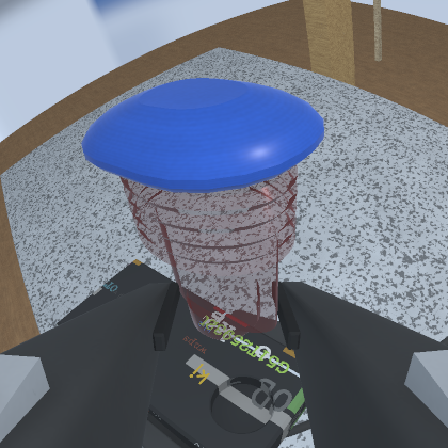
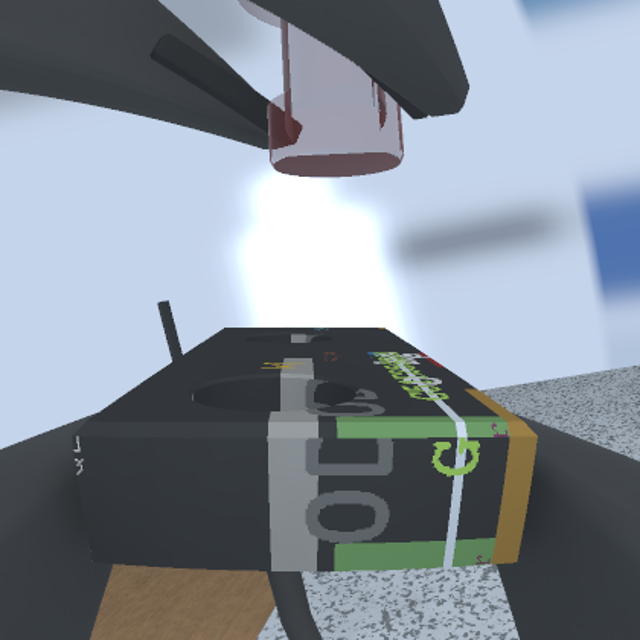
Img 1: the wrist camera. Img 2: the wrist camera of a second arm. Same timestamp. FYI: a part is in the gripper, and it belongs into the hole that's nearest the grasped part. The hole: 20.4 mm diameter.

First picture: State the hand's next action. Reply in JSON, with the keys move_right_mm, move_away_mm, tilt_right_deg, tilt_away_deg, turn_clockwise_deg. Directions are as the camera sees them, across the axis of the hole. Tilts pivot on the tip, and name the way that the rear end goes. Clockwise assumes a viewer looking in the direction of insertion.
{"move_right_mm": 2.7, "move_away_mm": -13.5, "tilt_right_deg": 2, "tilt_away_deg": 2, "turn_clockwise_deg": 0}
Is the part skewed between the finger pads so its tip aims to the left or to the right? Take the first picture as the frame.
Right
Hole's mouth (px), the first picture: (242,403)
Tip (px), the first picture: (226,312)
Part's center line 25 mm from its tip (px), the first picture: (215,244)
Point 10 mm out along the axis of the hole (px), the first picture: (241,389)
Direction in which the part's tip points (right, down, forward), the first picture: [0.08, 0.66, 0.75]
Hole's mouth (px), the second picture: (274,389)
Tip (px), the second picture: (337,164)
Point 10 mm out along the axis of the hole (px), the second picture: (273,308)
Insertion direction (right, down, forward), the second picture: [0.00, 0.97, 0.26]
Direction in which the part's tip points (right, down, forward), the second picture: [0.05, 0.97, 0.24]
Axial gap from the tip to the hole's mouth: 30.1 mm
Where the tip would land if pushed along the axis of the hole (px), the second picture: (336,373)
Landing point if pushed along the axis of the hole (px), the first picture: (231,368)
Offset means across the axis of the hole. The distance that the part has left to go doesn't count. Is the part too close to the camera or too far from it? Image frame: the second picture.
Too far
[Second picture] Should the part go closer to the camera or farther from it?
Closer
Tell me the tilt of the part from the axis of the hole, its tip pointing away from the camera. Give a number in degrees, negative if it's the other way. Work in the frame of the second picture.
-1
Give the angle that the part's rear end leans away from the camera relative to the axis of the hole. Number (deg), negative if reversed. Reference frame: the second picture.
+1
